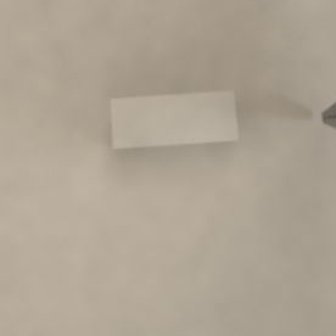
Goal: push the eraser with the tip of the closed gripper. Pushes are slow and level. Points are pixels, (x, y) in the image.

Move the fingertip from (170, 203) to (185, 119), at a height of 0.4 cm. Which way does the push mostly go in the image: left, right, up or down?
up

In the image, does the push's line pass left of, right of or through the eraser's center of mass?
Right of it

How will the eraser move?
It slides, and turns counterclockwise by about 20° (seen from above).
